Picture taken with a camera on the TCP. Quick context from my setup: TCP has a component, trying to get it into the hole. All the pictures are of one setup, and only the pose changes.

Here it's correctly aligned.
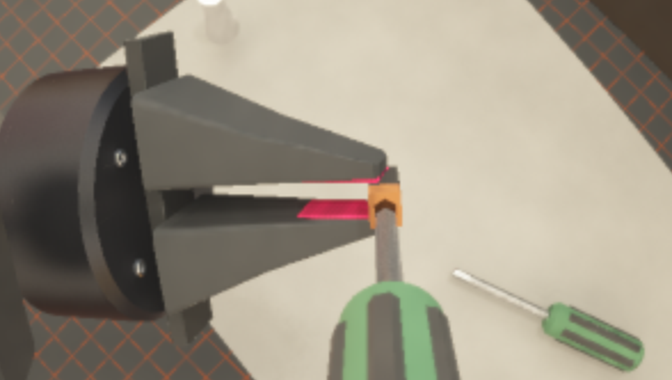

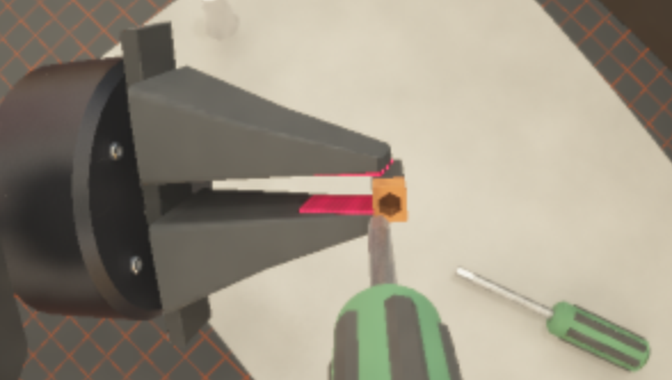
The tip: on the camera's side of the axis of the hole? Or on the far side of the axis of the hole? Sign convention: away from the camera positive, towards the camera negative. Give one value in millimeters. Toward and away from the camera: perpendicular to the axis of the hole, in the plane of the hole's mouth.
5.1
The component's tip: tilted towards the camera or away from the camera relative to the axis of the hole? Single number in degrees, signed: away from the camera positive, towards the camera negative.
1.0
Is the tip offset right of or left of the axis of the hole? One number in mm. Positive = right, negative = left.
-3.2
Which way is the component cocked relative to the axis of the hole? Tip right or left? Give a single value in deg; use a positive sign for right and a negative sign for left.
-1.1
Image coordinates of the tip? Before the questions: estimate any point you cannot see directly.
[378, 224]
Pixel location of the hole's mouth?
[390, 204]
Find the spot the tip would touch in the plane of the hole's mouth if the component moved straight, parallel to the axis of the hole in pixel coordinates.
[378, 224]
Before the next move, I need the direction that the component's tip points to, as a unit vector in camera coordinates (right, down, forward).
[-0.04, -0.39, 0.92]

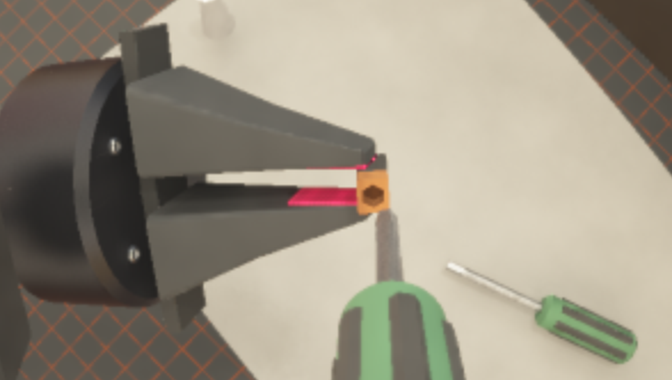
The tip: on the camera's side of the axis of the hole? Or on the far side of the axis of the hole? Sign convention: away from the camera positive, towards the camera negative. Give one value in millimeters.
2.4
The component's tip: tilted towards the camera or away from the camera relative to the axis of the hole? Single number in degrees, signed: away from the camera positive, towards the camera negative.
0.0
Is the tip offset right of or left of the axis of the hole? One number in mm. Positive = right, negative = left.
3.2
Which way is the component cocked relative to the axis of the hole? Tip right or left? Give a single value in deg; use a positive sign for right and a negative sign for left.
0.0
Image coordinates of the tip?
[386, 218]
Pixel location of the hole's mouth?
[373, 196]
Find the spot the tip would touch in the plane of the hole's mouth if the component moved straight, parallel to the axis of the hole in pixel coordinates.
[385, 204]
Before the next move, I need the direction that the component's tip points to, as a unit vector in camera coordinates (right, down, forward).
[-0.02, -0.41, 0.91]

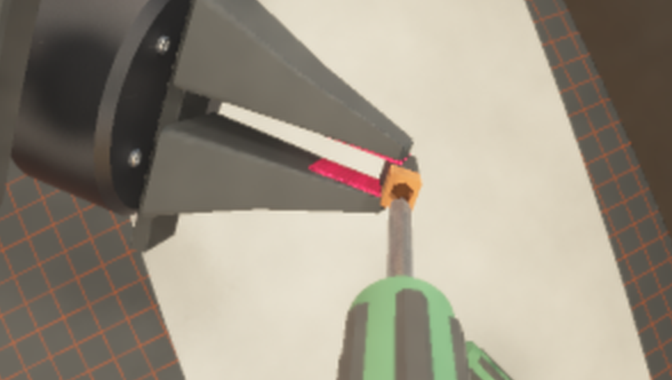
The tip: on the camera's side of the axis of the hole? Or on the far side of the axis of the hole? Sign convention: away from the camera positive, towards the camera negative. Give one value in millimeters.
1.0
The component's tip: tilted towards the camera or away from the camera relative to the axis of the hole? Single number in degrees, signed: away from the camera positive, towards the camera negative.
-1.4
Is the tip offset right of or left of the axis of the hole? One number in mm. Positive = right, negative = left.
-0.9
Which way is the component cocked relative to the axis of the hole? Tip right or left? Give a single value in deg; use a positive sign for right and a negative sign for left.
2.0
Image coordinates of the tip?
[399, 207]
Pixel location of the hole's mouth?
[401, 193]
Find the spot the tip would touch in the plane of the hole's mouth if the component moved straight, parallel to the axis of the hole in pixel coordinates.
[398, 197]
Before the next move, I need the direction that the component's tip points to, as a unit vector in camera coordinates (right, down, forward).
[0.01, -0.43, 0.90]

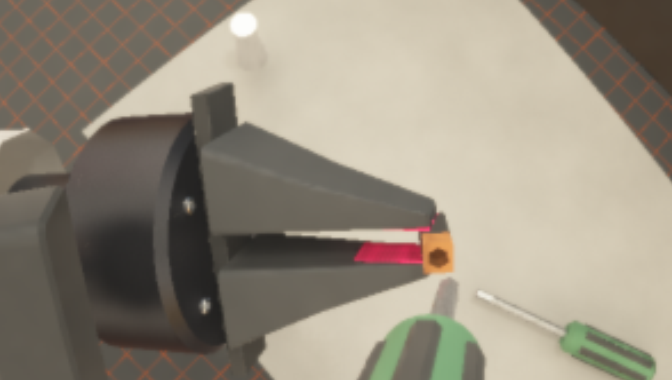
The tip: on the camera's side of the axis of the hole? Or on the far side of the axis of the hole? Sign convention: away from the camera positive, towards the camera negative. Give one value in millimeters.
-0.8
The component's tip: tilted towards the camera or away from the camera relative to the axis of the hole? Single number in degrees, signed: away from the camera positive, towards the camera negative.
12.4
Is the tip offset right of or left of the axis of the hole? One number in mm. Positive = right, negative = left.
1.1
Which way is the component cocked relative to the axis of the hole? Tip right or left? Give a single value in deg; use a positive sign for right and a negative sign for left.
6.1
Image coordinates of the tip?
[449, 287]
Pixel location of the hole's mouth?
[438, 258]
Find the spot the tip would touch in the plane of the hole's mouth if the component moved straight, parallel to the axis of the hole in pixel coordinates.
[441, 254]
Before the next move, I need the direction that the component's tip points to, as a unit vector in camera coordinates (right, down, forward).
[0.13, -0.23, 0.96]

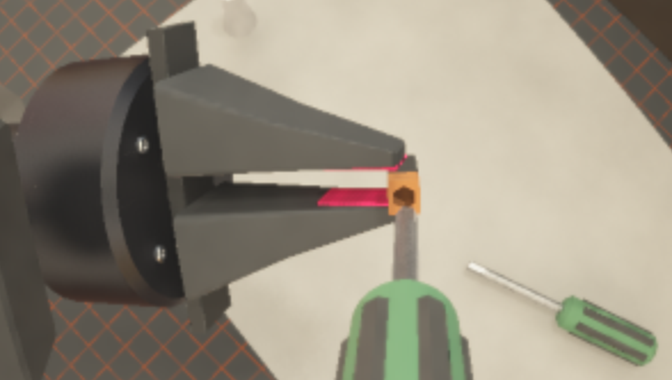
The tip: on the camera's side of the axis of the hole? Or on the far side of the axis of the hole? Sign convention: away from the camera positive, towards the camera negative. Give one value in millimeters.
1.5
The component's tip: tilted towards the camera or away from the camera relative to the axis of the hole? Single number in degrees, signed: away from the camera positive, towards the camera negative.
-0.1
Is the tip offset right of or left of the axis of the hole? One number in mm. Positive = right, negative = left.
0.2
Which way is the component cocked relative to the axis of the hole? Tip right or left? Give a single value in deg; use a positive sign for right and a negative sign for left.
1.7
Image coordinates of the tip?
[406, 215]
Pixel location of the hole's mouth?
[404, 197]
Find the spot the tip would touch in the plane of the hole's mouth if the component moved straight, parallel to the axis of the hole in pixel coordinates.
[405, 203]
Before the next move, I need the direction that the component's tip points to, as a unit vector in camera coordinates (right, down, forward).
[0.03, -0.41, 0.91]
